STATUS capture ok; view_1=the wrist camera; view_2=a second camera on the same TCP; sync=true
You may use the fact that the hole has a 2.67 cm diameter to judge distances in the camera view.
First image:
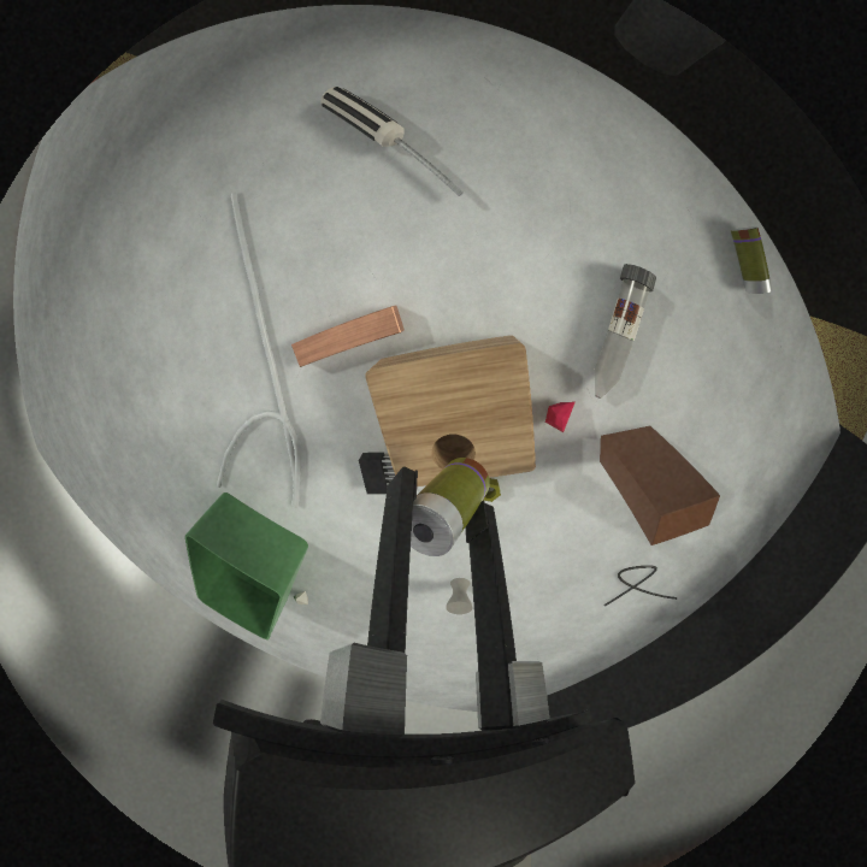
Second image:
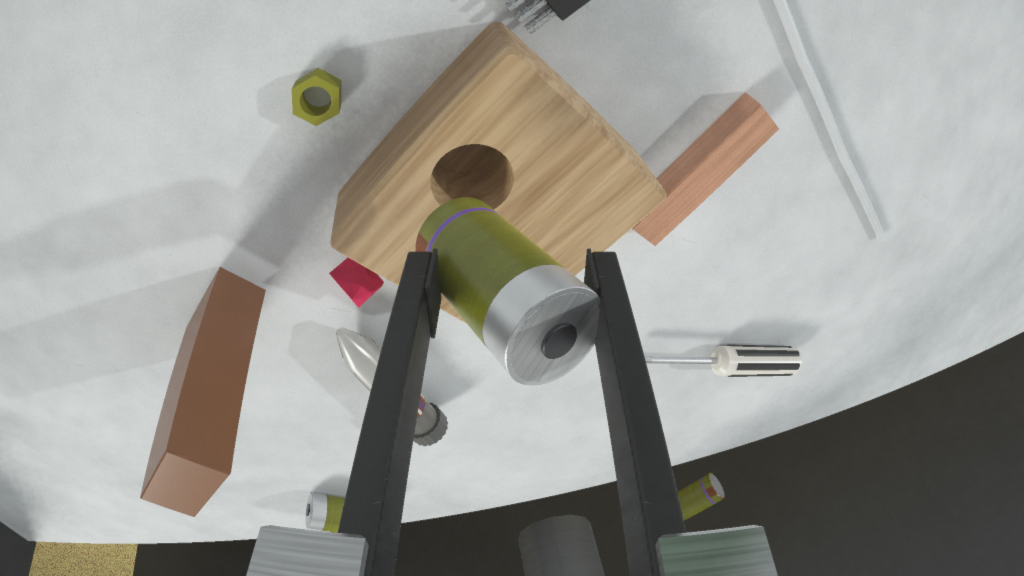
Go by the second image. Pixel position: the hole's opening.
(472, 181)
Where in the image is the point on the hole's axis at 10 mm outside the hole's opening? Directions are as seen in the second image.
(476, 198)
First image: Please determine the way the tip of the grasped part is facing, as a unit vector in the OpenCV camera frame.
[0.43, -0.31, 0.85]
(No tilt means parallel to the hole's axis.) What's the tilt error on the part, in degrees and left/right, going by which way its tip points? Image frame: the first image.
21° right
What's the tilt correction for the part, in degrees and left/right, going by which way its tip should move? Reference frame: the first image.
21° left
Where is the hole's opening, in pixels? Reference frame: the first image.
(453, 453)
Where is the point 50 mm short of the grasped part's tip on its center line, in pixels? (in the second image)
(557, 339)
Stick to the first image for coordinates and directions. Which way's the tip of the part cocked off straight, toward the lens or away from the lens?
Away
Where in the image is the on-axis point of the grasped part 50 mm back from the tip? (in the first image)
(423, 532)
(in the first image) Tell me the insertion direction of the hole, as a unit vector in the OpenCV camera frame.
[0.09, -0.45, 0.89]
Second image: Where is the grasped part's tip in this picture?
(457, 239)
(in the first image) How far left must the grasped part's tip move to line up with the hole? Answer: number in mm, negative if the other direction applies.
7.9
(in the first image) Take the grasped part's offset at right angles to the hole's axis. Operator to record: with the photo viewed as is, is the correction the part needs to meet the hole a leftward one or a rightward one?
Leftward
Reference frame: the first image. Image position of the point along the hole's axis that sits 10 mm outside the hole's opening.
(452, 462)
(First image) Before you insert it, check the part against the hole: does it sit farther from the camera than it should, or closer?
Farther
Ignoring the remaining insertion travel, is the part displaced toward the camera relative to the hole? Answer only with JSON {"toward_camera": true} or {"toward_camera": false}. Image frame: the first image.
{"toward_camera": false}
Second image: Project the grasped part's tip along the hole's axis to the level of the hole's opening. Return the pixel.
(450, 193)
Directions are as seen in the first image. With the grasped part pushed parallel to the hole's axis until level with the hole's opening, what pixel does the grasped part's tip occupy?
(466, 455)
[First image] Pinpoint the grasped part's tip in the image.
(466, 479)
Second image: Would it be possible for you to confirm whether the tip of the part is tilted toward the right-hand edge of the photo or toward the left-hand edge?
It is tilted toward the left-hand edge.
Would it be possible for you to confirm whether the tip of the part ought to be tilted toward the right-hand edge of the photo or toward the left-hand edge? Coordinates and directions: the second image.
It ought to be tilted toward the right-hand edge.
